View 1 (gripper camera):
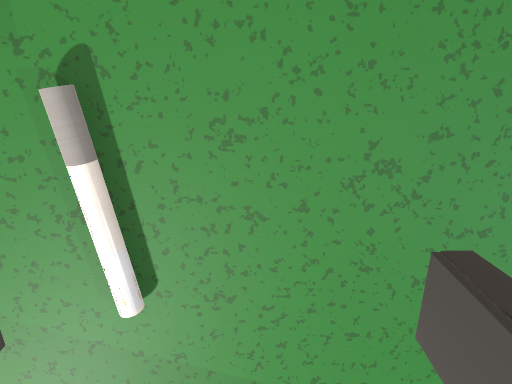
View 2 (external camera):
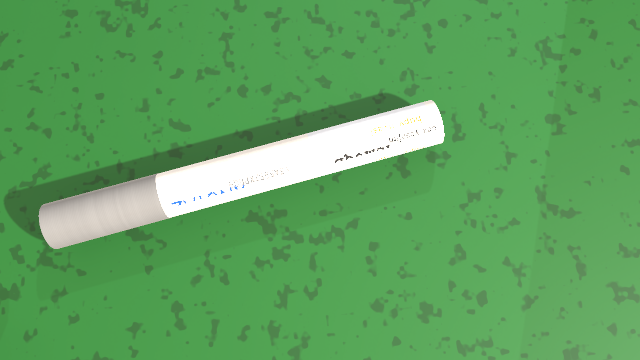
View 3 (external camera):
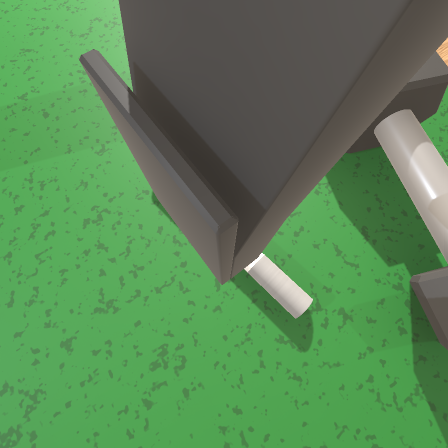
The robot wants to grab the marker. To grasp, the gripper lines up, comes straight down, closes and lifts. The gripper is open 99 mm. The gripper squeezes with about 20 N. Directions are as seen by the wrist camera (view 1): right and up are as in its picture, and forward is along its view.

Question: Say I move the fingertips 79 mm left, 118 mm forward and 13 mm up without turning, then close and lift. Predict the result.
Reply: It's held firmly, and lifts cleanly.

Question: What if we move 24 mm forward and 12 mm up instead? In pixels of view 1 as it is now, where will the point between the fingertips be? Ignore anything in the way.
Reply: [219, 234]

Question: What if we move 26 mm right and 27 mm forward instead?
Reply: [305, 272]
